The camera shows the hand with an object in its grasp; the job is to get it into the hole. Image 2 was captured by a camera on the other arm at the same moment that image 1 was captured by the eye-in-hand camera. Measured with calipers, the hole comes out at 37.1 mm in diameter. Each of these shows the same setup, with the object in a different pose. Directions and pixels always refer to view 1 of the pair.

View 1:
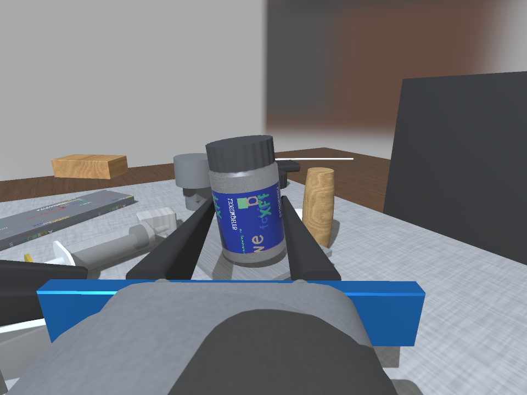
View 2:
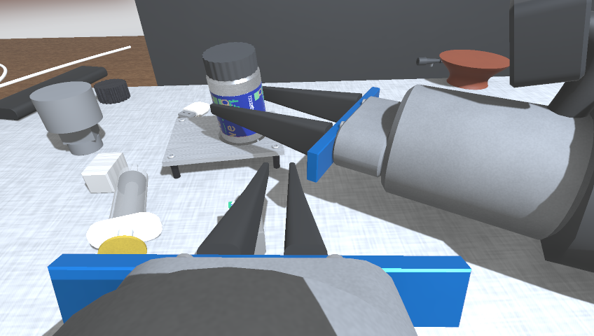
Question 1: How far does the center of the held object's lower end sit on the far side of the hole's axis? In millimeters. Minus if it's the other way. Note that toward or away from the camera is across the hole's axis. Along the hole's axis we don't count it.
-2.2
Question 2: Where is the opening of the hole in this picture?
(254, 250)
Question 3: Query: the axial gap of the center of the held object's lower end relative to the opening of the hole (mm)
2.1

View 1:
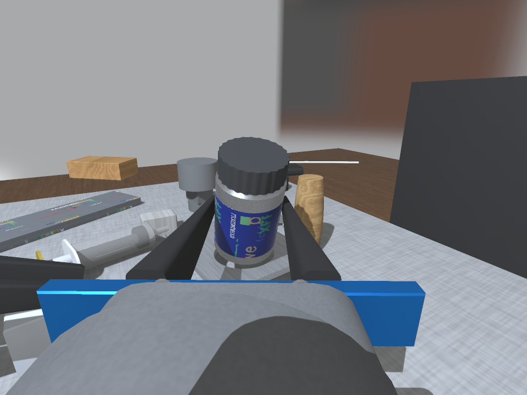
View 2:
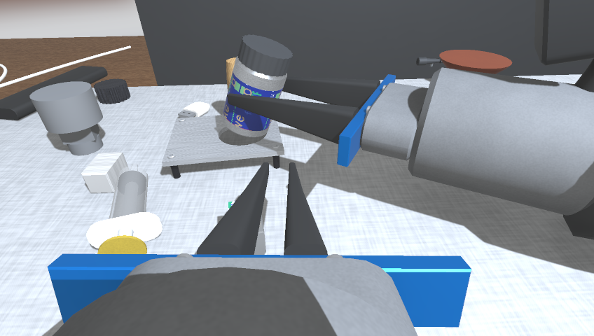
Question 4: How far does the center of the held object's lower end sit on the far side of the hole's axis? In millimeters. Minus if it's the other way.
-2.7
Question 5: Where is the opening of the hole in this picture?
(244, 252)
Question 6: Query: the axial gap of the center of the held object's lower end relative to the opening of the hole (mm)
7.5
